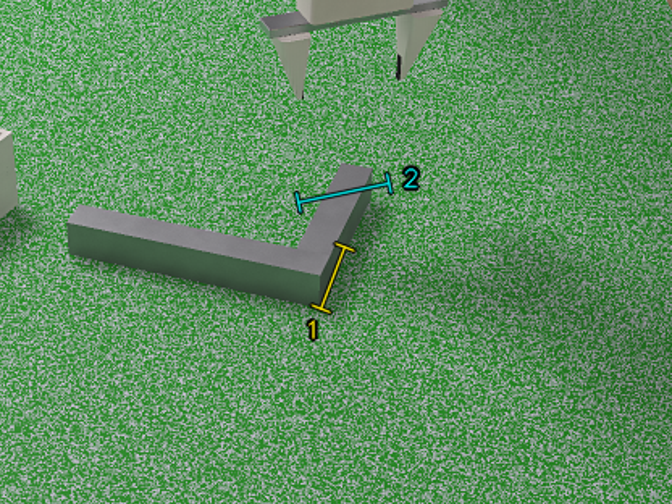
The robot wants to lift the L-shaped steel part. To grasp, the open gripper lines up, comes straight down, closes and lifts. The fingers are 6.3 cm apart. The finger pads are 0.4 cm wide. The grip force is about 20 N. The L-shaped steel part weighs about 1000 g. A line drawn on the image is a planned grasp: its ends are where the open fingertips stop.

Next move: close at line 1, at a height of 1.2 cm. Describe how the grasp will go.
A finger hits the L-shaped steel part on the way in.
